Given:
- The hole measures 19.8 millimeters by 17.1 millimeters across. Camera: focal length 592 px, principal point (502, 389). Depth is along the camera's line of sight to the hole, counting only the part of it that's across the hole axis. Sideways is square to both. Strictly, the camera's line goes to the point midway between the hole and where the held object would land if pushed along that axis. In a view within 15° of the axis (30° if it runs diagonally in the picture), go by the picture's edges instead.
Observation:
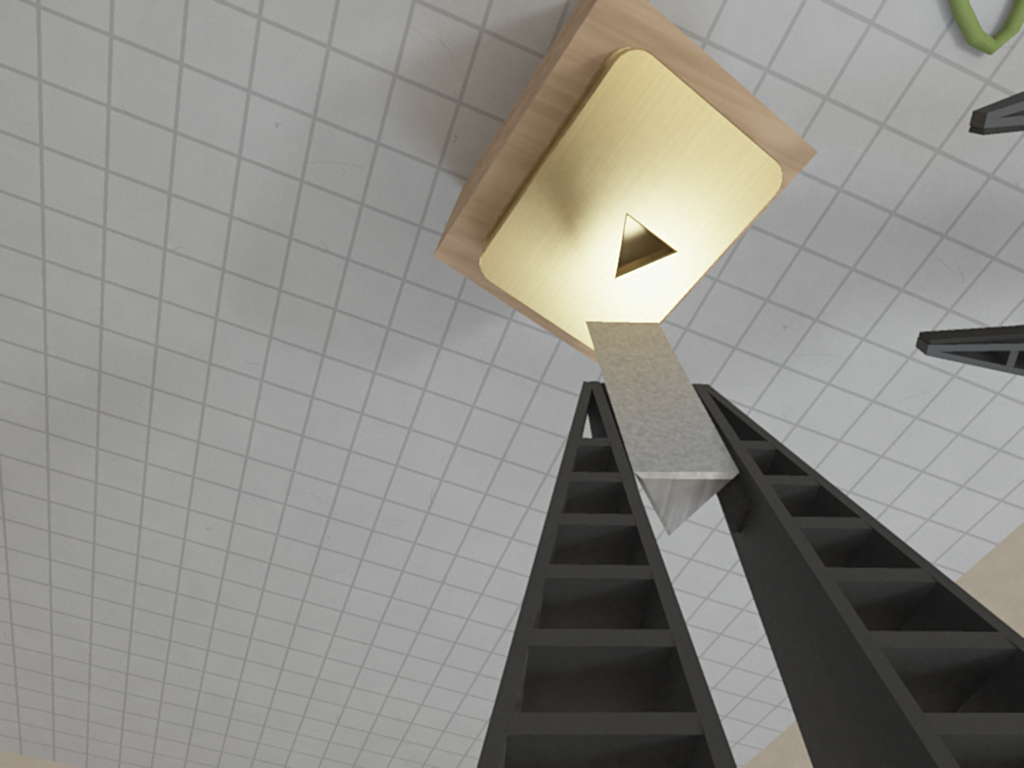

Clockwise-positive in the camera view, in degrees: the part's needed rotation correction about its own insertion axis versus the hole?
32°
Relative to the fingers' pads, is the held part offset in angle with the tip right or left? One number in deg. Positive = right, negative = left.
-1
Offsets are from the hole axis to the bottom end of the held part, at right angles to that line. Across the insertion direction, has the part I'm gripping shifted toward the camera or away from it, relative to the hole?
It has shifted away from the camera.
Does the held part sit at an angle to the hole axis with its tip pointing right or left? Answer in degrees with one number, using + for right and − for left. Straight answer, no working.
-2
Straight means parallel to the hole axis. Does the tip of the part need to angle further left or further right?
Further right
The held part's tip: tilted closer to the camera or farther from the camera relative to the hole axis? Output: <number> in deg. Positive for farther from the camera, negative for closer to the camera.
-5
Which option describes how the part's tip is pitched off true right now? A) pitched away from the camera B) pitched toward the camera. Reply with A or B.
B
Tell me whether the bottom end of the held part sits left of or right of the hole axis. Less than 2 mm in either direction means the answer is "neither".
Left
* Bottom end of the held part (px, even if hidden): (618, 338)
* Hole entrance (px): (639, 248)
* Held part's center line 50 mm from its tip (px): (668, 465)
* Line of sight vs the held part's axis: 32 degrees
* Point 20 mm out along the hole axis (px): (651, 269)
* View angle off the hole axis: 20 degrees
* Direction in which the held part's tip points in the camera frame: [-0.03, -0.56, 0.83]
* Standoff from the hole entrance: 45.3 mm
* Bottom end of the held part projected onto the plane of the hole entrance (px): (599, 278)
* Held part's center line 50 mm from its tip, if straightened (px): (653, 454)
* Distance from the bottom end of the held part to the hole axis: 15.5 mm
